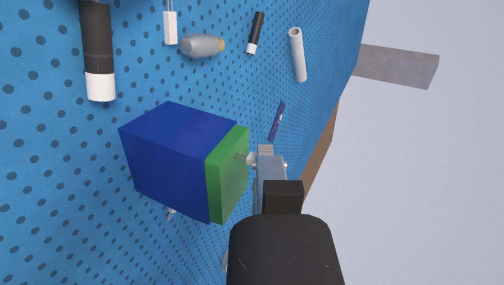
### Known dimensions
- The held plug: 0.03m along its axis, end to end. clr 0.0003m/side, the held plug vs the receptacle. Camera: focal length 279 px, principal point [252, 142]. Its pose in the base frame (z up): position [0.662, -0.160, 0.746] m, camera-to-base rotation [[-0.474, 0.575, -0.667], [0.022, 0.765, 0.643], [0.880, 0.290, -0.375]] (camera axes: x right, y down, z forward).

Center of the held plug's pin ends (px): [236, 155]
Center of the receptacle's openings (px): [235, 155]
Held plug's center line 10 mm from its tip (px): [250, 158]
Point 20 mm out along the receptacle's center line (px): [264, 163]

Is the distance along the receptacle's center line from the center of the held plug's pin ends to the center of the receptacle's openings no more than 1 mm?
Yes
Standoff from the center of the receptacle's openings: 0 mm
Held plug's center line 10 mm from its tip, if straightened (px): [250, 159]

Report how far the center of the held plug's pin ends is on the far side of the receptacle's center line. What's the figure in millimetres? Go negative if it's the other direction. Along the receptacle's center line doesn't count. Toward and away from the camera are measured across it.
0

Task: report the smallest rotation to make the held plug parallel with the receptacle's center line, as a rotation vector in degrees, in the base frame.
[-5, 1, -1]

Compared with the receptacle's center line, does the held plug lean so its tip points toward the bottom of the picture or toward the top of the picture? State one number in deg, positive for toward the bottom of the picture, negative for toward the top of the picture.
4

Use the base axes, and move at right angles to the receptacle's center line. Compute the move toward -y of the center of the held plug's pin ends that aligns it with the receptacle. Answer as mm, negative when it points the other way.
0

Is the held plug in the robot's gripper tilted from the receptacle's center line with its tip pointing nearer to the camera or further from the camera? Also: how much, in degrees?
Can't tell exactly from this view: probably between 10 degrees nearer and 25 degrees further. A closer look or another angle would help.

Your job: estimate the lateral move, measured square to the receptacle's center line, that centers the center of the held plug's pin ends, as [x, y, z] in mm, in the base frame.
[0.2, -0.1, 0.0]

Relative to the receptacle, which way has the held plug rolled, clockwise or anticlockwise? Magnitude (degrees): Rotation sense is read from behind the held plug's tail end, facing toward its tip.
Unclear from this view: probably between 24 degrees clockwise and 42 degrees anticlockwise. A closer look or another angle would help.
